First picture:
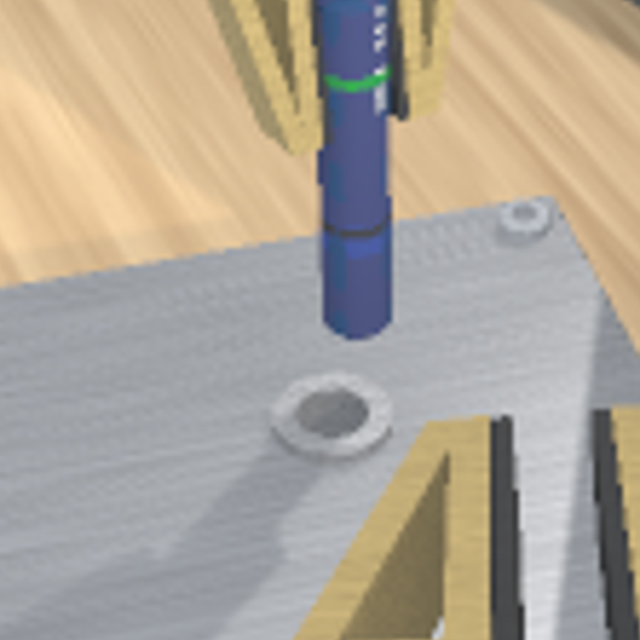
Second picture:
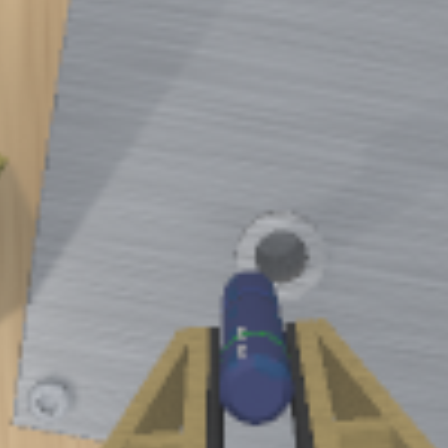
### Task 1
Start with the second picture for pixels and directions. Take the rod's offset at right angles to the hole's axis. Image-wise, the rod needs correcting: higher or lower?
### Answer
Higher
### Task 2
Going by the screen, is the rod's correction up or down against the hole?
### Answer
The correction is up on the screen.
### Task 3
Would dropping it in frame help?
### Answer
No
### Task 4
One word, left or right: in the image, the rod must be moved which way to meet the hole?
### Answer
right
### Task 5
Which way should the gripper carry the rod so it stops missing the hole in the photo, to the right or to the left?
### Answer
It should carry it to the right.
